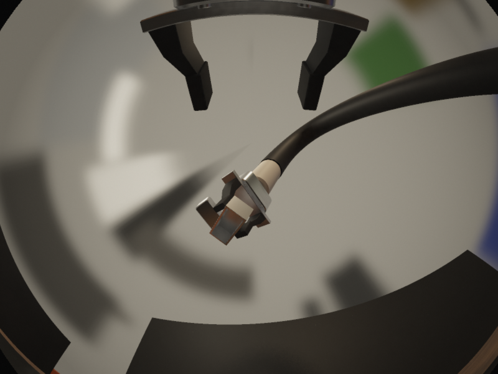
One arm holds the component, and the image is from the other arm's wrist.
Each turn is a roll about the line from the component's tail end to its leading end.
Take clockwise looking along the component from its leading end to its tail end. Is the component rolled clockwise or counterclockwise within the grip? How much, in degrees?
23° counterclockwise
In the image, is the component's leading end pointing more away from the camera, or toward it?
Toward
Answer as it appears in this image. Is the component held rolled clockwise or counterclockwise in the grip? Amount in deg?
23° counterclockwise
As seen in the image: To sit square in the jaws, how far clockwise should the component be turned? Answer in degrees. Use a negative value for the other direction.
+23
